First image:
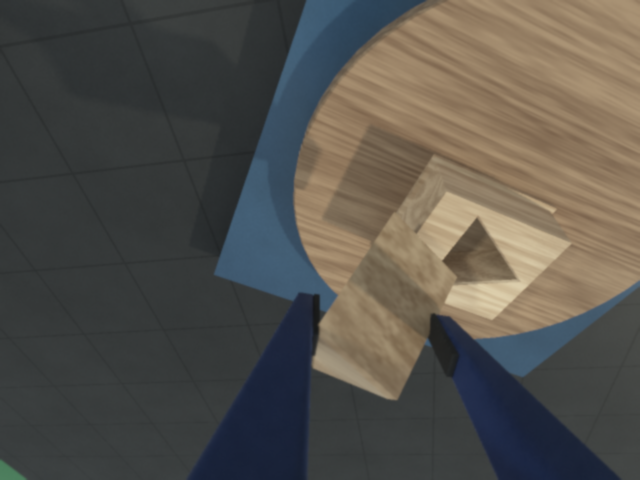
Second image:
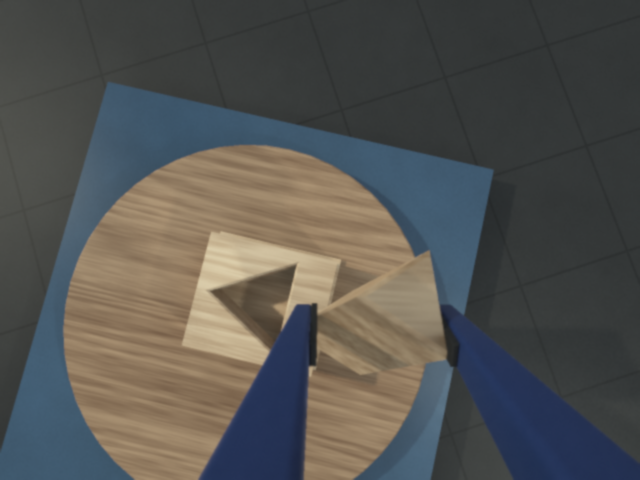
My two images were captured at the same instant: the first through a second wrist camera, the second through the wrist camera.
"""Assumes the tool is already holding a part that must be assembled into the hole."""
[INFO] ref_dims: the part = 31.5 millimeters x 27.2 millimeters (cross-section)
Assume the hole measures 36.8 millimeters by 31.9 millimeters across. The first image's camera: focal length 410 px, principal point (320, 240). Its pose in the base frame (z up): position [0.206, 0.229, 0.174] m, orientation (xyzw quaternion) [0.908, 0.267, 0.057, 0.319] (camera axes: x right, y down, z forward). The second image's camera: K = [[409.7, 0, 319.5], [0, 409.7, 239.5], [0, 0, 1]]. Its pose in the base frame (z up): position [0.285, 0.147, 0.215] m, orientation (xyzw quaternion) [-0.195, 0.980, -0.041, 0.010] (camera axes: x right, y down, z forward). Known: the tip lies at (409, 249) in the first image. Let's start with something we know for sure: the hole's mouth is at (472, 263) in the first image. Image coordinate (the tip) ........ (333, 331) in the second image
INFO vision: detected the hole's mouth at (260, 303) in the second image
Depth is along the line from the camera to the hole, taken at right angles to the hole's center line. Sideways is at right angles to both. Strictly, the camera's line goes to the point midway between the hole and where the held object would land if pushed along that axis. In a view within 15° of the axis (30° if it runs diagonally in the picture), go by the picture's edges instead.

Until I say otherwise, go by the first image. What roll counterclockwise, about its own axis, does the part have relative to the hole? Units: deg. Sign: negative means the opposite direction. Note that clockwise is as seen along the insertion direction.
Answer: +13
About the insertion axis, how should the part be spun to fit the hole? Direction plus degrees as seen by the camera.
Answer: CW 13°
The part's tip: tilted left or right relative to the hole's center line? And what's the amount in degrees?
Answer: Right, 31 deg
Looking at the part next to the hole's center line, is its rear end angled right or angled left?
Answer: Left
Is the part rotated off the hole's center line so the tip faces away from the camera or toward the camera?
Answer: Toward
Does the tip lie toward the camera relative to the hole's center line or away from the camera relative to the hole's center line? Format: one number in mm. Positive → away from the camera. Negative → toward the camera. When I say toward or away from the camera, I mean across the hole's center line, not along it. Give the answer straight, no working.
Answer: -22.9
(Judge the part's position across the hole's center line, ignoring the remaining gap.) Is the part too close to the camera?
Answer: Yes.
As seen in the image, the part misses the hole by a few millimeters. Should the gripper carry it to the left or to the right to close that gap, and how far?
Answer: To the right, 20.1 mm
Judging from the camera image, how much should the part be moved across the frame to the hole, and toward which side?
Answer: 20.1 mm toward the right
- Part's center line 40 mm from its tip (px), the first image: (354, 341)
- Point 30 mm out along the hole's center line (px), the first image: (492, 322)
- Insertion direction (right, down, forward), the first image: [0.07, -0.61, 0.79]
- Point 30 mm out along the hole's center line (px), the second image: (246, 309)
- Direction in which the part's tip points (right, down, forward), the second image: [-0.43, 0.36, 0.83]
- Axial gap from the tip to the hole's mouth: 10.7 mm
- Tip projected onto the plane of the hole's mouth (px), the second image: (332, 328)
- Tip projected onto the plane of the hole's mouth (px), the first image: (406, 231)
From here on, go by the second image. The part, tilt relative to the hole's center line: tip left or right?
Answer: Left
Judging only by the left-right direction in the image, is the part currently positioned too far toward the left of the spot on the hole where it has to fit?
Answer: No
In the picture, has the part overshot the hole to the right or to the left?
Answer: It has overshot to the right.
